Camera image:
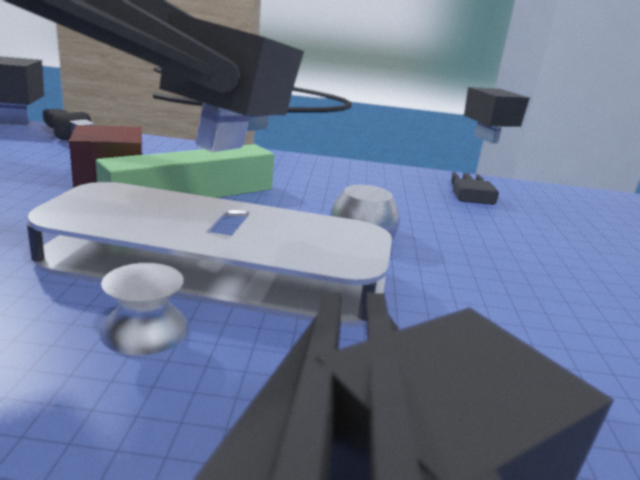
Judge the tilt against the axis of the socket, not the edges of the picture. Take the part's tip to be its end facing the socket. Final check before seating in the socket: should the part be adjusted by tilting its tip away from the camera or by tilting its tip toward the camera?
It should be adjusted by tilting its tip 5° away from the camera.
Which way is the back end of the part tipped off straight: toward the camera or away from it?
The back end is tipped away from the camera.
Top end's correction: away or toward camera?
toward
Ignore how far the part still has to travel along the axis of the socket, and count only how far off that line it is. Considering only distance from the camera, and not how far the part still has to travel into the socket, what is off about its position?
It is too far from the camera
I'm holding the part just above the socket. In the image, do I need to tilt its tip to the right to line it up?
Yes
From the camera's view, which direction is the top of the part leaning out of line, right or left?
Right
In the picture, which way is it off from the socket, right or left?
left
